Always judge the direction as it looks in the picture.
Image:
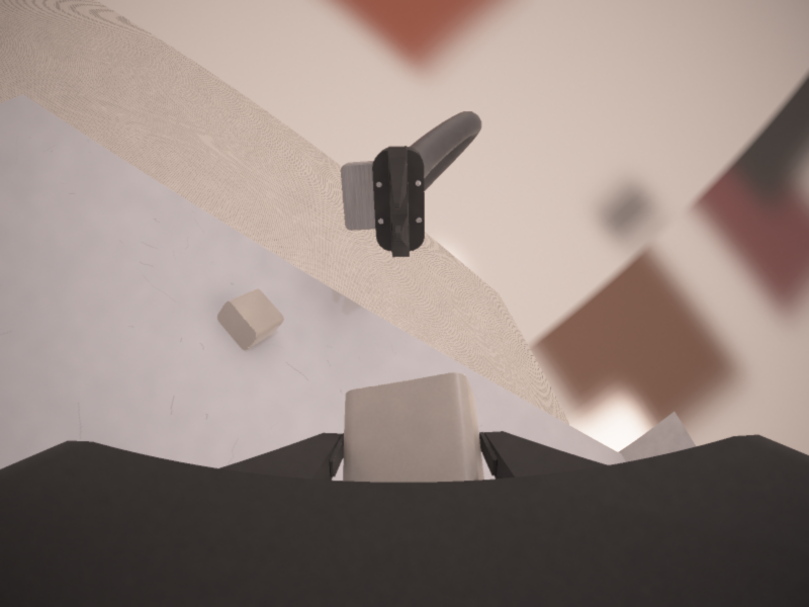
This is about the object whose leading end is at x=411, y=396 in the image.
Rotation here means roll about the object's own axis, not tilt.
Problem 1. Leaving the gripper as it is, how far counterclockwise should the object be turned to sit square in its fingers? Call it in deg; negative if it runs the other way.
-16

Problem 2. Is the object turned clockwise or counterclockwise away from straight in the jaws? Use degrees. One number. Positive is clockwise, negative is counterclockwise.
-16
